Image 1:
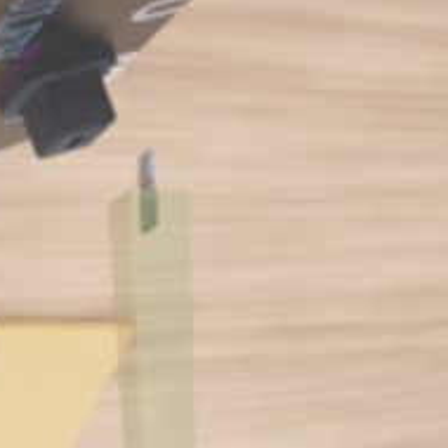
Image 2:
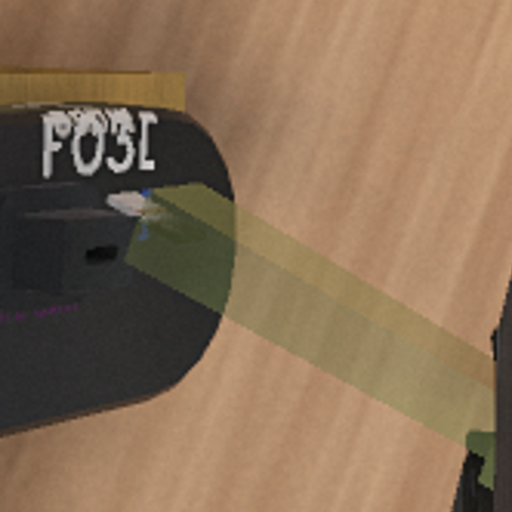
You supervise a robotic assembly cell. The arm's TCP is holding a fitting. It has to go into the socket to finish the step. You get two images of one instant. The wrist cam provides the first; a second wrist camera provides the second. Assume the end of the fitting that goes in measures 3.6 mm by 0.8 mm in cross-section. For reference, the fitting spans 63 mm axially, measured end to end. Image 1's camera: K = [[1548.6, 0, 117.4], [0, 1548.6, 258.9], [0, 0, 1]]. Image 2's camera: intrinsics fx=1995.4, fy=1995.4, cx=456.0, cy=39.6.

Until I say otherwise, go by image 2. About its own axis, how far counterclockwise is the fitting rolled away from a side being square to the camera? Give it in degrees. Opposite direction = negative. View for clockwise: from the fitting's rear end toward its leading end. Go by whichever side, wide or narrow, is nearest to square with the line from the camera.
22
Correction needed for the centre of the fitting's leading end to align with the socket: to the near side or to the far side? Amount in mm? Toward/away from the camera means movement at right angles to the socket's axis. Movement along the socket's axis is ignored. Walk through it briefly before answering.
Image 2: leading end at (121, 197), socket at (102, 254)
Image 1: leading end at (146, 153), socket at (77, 141)
Let g be the gap along the axis, d the offset away from image 2's camera, and s the offset downward in image 2
s ≈ -4.7 mm
In image 2 it looks 0.7 mm out along the axis: 0.79 g + 0.61 d + 0.01 s = 0.7
In image 1 it looks 3.4 mm out along the axis: 0.98 g + 0.15 d - 0.09 s = 3.4
Solving: g = 3.6 mm, d = -3.4 mm
Answer: far side, 3.4 mm
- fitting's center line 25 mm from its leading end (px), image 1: (157, 412)
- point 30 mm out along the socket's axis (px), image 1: (187, 434)
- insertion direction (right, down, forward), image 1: [-0.35, -0.93, 0.10]
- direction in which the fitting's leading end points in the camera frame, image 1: [-0.04, -0.97, 0.23]
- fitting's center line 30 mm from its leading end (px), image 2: (426, 372)
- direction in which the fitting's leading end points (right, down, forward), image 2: [-0.81, -0.39, 0.44]
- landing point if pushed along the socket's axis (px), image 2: (85, 193)
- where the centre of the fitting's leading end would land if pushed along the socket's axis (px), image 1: (133, 119)
